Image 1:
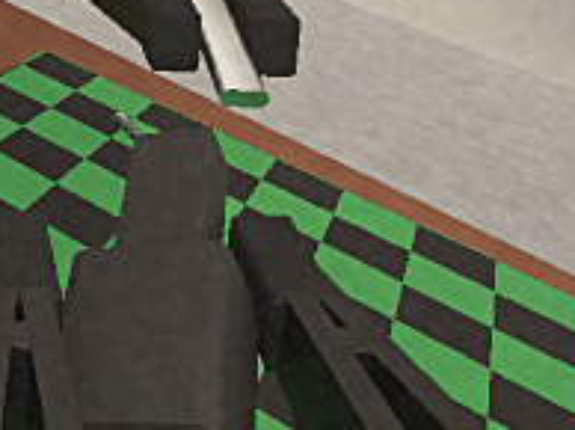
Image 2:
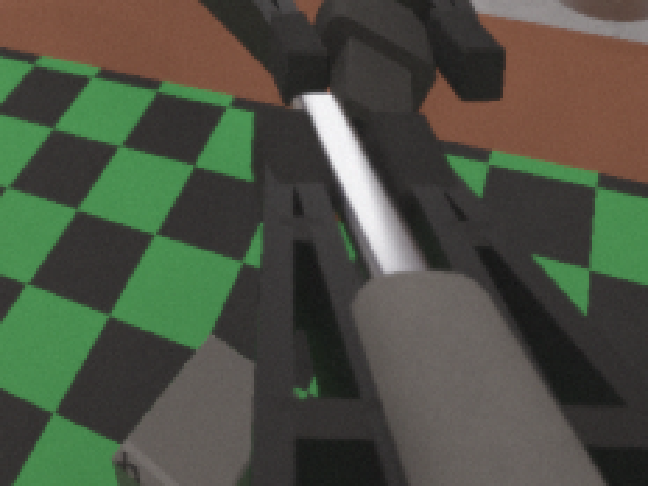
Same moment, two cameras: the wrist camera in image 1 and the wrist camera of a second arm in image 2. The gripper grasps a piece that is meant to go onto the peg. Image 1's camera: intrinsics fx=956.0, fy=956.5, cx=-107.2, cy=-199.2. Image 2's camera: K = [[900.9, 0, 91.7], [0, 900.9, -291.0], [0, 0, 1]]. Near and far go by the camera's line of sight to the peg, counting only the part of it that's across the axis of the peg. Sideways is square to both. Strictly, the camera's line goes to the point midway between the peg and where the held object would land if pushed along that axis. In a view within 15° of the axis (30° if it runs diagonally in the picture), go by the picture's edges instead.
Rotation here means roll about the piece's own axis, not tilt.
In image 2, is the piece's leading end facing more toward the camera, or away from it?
toward

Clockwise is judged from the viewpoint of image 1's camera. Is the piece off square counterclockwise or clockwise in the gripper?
counterclockwise
